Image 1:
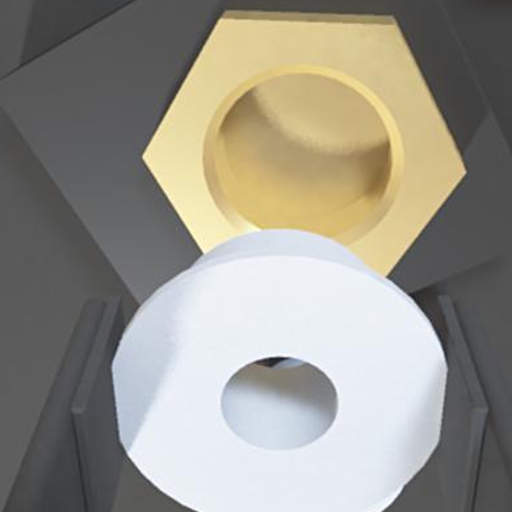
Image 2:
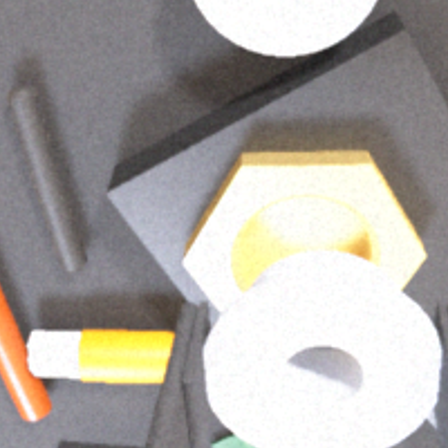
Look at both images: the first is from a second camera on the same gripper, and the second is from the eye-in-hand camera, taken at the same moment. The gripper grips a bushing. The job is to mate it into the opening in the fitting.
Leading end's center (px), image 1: [279, 326]
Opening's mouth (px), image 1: [302, 164]
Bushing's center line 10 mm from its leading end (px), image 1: [279, 366]
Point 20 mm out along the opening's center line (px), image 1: [294, 207]
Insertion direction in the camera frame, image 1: [0.09, -0.43, 0.90]
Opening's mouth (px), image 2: [305, 260]
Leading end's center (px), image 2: [322, 320]
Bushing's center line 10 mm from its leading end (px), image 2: [322, 350]
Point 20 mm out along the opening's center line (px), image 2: [311, 307]
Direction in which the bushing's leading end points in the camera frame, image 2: [0.00, -0.31, 0.95]
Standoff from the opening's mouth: 39.5 mm
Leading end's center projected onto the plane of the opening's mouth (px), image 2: [308, 222]
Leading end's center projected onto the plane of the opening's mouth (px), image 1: [297, 217]
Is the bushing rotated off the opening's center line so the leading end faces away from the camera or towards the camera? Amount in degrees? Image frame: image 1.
1 degree towards
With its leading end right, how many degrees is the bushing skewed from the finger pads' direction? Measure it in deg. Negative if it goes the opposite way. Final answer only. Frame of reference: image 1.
0
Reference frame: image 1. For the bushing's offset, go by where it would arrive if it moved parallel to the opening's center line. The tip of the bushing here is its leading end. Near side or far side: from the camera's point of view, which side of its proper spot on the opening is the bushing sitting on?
Far side
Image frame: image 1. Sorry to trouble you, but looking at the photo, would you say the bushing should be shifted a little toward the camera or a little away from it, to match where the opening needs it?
toward
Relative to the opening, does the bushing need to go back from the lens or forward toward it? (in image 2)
Back from the lens, 10.8 mm.
